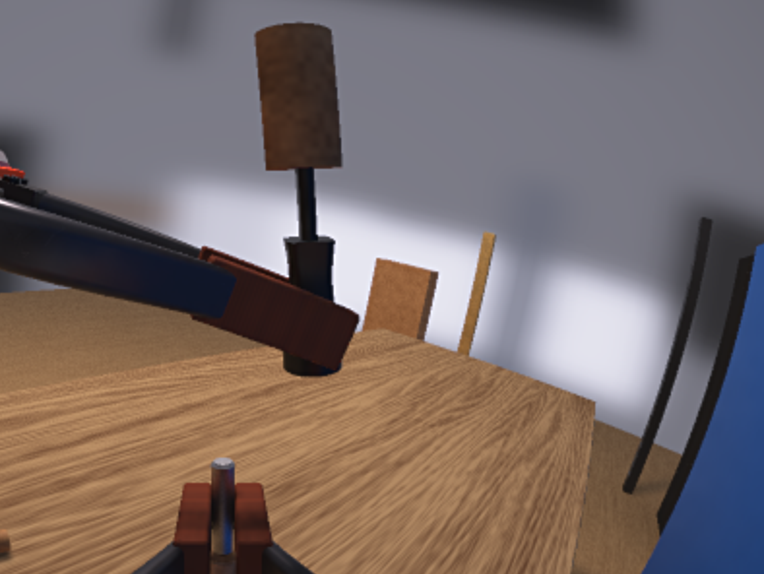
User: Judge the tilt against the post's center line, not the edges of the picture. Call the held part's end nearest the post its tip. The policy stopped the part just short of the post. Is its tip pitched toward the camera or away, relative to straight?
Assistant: Its tip is pitched away from the camera.

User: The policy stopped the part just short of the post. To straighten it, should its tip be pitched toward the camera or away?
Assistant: Its tip should be pitched toward the camera.

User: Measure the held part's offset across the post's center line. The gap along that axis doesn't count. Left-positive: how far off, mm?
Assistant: -23.3 mm

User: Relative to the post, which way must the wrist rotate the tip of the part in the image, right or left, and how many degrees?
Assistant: Left, 4 degrees

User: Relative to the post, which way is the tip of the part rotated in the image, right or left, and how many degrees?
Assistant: Right, 4 degrees
